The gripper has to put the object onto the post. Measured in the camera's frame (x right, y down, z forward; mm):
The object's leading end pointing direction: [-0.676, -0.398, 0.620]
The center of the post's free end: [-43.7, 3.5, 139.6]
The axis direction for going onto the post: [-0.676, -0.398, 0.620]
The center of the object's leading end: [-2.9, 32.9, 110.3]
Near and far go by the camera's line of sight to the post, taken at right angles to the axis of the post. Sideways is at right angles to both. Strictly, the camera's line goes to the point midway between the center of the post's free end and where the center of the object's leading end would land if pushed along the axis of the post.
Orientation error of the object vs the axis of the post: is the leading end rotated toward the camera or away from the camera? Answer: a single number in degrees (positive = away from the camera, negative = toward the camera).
0

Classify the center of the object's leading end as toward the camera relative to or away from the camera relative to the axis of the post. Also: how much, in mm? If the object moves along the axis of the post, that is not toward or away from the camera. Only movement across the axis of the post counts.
Away, 9.1 mm

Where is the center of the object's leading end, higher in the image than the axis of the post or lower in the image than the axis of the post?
Lower
